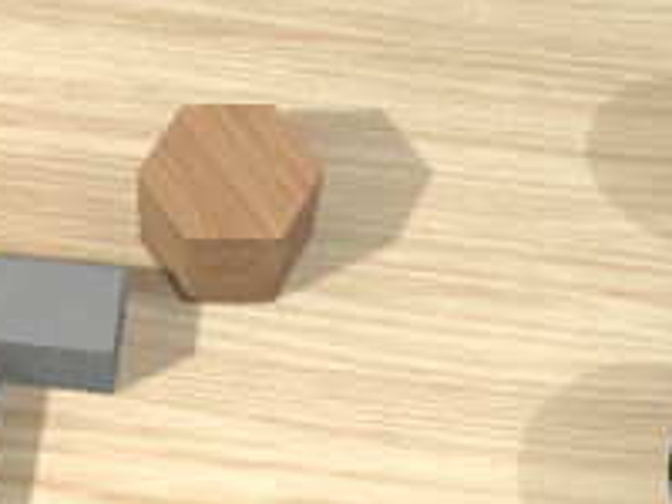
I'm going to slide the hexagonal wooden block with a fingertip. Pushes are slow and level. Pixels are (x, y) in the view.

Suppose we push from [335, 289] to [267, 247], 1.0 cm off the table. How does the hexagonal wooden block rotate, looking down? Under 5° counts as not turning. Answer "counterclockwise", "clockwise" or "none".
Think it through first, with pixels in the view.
In the view, it goes mostly left.
The center of mass is at [228, 205]. Projected to the push's height, it's at [226, 223].
The push's line passes through the center of mass.
Pushing left, through the center of mass, slides it with almost no turn.
Answer: none
